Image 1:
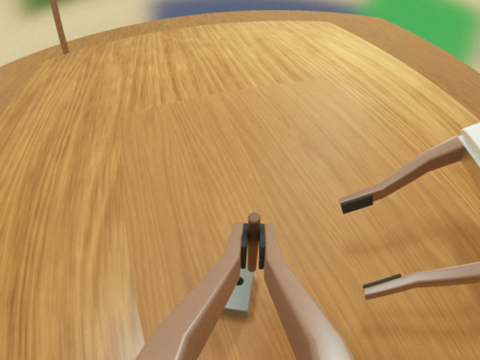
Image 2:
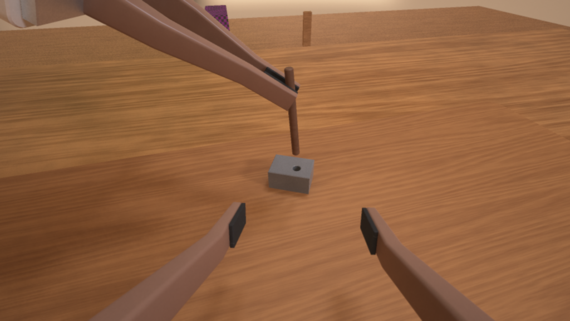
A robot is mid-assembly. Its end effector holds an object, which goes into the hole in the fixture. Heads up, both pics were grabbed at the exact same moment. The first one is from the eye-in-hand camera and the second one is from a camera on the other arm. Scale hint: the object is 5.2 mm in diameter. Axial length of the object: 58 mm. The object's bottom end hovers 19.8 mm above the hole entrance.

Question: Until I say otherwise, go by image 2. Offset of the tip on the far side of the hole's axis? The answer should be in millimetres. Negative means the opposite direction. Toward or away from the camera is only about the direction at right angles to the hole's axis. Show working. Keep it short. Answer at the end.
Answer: Image 2: tip at (296, 153), hole at (296, 168)
Image 1: tip at (251, 268), hole at (238, 280)
Let g be the gap along the axis, d the offset away from image 2's camera, and s the offset to the right in image 2
s ≈ -0.5 mm
In image 2 it looks 9.9 mm out along the axis: 0.75 g + 0.66 d = 9.9
In image 1 it looks 7.6 mm across the axis (right is positive): -1.0 d - 0.05 s = 7.6
Solving: g = 19.9 mm, d = -7.6 mm
=> -7.6

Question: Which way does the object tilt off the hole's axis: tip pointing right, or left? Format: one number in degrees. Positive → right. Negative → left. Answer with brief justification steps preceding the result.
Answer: Tip at (296, 153)
50 mm back along its center line: (289, 82)
If it were straight, that would be at (296, 83)
The difference has a component of 7.0 px left
At about 1.77 px/mm, that's 7.0 / 1.77 = 4.0 mm
Its tail end leans asin(4.0 / 50) = 5° that way, so its tip points right
=> 5
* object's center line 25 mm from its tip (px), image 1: (252, 251)
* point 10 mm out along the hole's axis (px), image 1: (238, 274)
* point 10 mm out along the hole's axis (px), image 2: (296, 157)
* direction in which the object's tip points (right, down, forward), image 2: [0.08, 0.78, 0.62]
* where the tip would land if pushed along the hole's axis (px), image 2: (295, 174)
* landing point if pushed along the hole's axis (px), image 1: (250, 281)

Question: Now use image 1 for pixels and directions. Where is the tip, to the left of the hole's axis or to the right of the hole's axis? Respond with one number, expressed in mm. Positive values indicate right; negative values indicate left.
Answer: 7.6

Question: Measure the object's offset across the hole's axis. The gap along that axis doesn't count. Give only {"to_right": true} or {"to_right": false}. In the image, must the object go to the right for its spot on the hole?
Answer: {"to_right": false}
